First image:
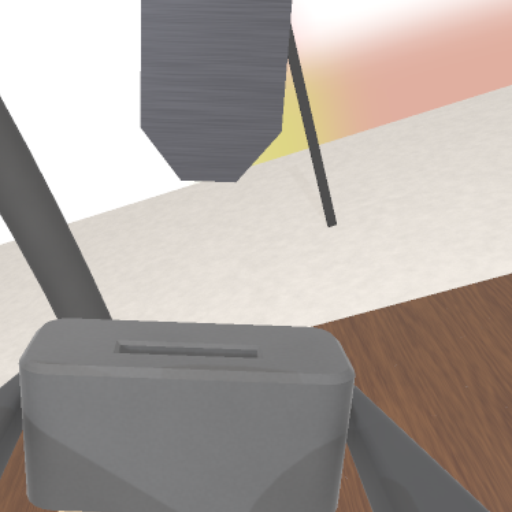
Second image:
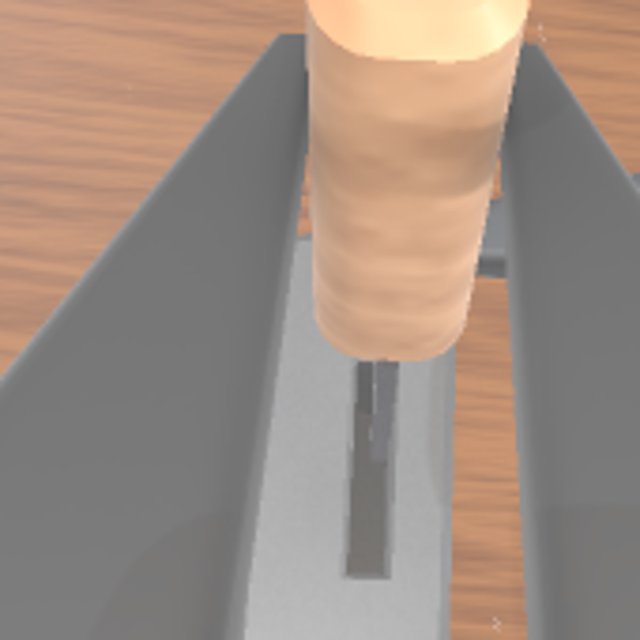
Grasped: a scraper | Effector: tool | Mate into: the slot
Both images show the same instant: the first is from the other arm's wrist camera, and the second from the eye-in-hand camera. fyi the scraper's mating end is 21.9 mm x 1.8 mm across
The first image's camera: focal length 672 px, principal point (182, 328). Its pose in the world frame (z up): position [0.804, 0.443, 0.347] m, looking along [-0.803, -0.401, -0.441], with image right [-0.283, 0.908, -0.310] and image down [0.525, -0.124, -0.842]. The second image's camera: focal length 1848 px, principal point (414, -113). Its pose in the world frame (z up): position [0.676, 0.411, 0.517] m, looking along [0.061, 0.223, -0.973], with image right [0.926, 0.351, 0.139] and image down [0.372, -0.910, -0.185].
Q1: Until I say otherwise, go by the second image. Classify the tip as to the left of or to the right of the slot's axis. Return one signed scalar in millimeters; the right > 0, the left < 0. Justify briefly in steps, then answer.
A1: Tip at (381, 374), slot at (370, 464)
Gap along the axis ≈ 29.5 mm
Pushed straight in, it lands at (376, 445)
Its miss has a component of 4.8 px to the right
Scale that way ≈ 8.43 px/mm
Offset = 4.8 / 8.43 = 0.6 mm
So: 0.6

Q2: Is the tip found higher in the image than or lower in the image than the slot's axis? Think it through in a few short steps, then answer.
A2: Tip at (381, 374), slot at (370, 464)
Gap along the axis ≈ 29.5 mm
Pushed straight in, it lands at (376, 445)
Its miss has a component of 18.7 px toward the top of the picture
Scale that way ≈ 8.56 px/mm
Offset = 18.7 / 8.56 = 2.2 mm
So: Higher
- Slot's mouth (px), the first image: (188, 349)
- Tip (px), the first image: (208, 181)
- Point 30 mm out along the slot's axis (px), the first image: (194, 177)
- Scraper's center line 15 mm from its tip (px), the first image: (212, 81)
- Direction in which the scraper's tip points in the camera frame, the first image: [-0.03, 0.93, 0.36]
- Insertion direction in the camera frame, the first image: [-0.03, 0.93, 0.36]
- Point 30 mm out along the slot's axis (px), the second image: (376, 393)
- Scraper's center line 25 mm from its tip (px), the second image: (388, 297)
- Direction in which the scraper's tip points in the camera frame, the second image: [-0.04, 0.51, 0.86]
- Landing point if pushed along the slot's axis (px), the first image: (201, 350)
